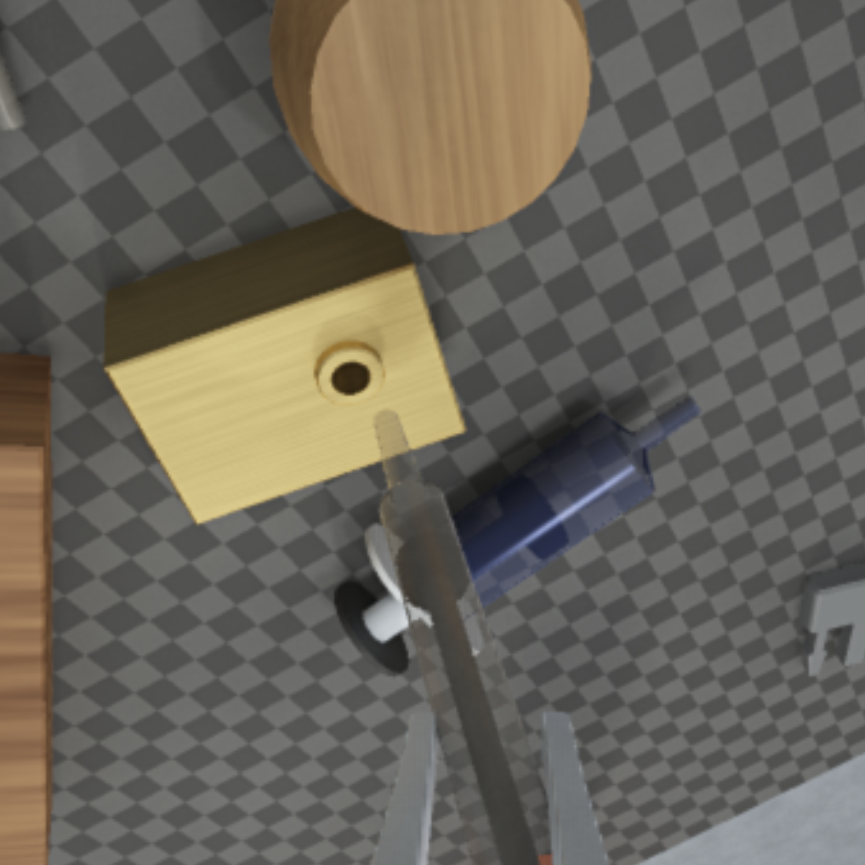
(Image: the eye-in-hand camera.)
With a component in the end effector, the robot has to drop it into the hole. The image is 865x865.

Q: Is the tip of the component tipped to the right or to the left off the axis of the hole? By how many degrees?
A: 0°
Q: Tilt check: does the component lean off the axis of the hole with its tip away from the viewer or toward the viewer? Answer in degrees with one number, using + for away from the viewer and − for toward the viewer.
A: 3
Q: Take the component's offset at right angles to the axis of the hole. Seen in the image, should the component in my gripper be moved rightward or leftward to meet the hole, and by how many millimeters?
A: Leftward, 3.4 mm
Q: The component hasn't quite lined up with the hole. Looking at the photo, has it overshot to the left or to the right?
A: It has overshot to the right.
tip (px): (386, 420)
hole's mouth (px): (351, 378)
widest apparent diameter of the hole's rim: 41 px
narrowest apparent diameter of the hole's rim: 34 px
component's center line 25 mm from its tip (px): (416, 520)
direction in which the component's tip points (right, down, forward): [-0.24, -0.60, 0.77]
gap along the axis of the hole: 12.9 mm
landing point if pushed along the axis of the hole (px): (372, 374)
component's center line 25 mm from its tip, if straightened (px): (418, 527)
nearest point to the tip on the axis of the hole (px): (363, 425)
